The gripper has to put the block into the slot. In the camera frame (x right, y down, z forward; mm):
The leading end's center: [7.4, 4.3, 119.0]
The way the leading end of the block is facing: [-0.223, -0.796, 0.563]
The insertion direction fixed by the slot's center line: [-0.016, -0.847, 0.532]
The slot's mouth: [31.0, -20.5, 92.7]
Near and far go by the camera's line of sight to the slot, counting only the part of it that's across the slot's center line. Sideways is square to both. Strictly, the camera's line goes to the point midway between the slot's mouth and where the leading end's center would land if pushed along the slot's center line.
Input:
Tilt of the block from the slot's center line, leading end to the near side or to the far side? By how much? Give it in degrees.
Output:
0°

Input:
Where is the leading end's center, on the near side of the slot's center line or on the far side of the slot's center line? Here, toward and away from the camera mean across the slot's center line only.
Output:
far side

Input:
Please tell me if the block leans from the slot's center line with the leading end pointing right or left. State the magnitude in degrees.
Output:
12° left

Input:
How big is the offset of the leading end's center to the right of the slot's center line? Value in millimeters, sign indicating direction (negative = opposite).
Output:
-31
